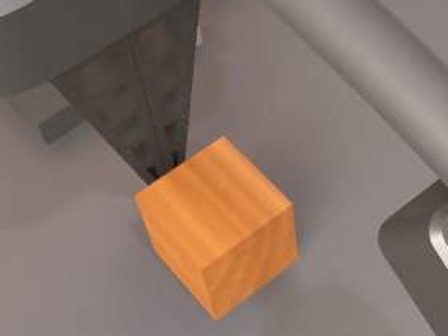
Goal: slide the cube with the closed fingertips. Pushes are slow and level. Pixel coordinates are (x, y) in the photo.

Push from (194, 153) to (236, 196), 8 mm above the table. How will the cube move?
It slides, and turns clockwise by about 5° (seen from above).
